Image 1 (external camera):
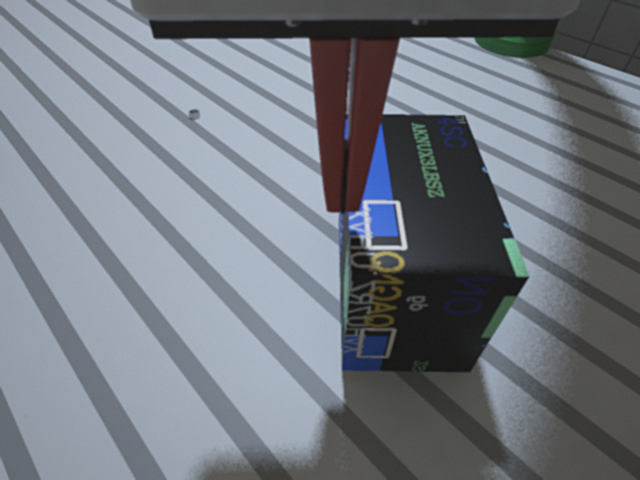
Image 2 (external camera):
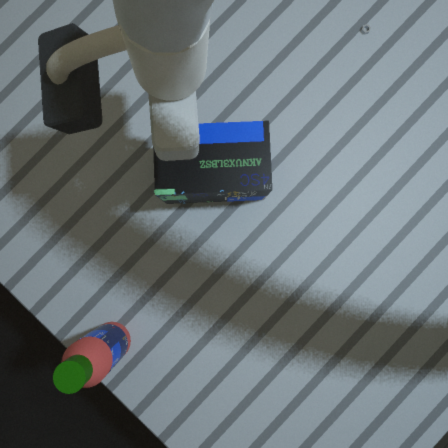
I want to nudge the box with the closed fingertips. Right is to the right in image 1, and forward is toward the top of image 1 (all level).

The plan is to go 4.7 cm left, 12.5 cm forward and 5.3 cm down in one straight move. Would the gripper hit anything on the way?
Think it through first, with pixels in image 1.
Path of the gripper's tip: [342, 207] to [266, 139]
Height above the table: 9.9 cm to 4.7 cm
Nothing is in the way.
Answer: No
